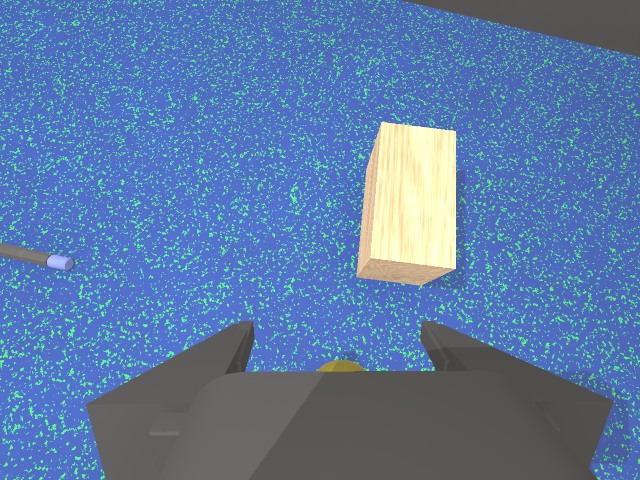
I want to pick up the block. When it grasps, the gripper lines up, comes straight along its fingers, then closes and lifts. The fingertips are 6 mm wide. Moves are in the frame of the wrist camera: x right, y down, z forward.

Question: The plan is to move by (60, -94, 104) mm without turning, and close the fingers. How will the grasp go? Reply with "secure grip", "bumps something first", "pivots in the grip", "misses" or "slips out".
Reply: secure grip
